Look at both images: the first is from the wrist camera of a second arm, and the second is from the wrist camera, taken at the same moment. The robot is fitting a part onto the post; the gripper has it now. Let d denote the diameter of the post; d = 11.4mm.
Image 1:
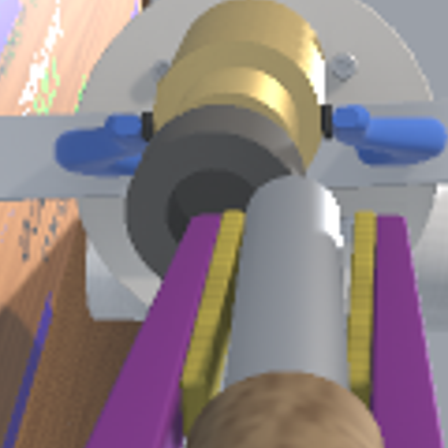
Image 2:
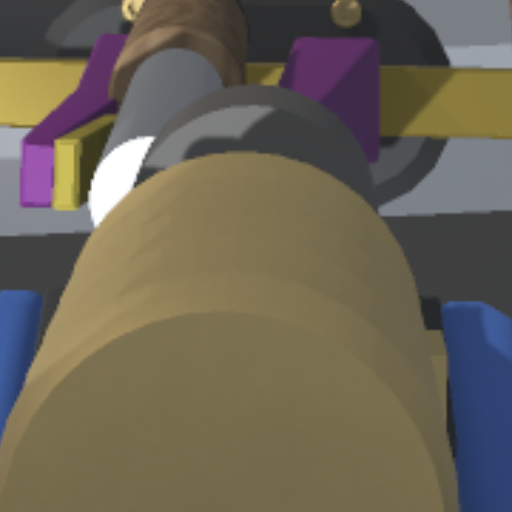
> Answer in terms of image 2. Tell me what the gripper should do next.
Move the part 9.5 mm left. Then push it straight on.
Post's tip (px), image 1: (292, 220)
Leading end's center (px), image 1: (214, 214)
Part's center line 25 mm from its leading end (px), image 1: (231, 146)
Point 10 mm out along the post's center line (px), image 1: (293, 189)
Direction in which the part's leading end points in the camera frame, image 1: [0.03, 0.25, -0.97]
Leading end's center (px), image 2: (255, 205)
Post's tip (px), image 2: (151, 199)
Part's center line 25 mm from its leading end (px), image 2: (246, 287)
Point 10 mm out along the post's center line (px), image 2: (144, 227)
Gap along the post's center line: 2.1 mm
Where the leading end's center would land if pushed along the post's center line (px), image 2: (255, 199)
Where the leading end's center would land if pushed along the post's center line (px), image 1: (213, 221)
